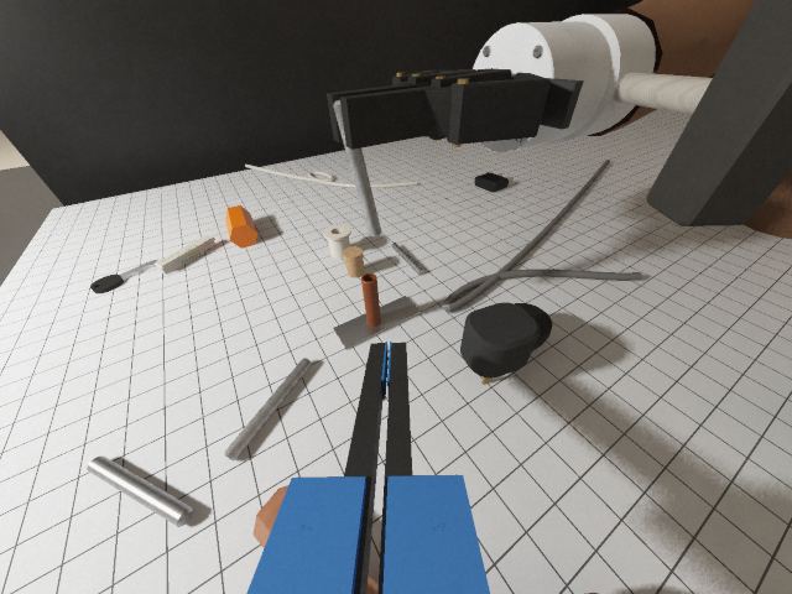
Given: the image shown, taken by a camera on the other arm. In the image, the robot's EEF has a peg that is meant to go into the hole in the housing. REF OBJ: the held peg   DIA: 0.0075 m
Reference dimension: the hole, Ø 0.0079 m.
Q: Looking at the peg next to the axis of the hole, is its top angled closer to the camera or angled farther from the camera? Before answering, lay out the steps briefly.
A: Tip at [375, 234]
30 mm back along its center line: [362, 181]
If it were straight, that would be at [371, 181]
The difference has a component of 1.0 px farther from the camera
At about 0.73 px/mm, that's 1.0 / 0.73 = 1.4 mm
Its top leans asin(1.4 / 30) = 3° that way, so its tip points closer to the camera
Answer: farther

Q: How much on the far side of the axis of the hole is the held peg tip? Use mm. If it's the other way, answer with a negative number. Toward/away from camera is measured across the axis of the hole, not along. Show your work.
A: Tip at [375, 234], hole at [368, 277]
Gap along the axis ≈ 33.4 mm
Pushed straight in, it lands at [379, 280]
Its miss has a component of 3.6 px closer to the camera
Scale that way ≈ 0.95 px/mm
Offset = 3.6 / 0.95 = 3.8 mm
Answer: -3.8
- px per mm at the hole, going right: 1.5
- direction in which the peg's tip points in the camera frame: [0.19, 0.75, 0.63]
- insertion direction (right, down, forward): [0.03, 0.75, 0.66]
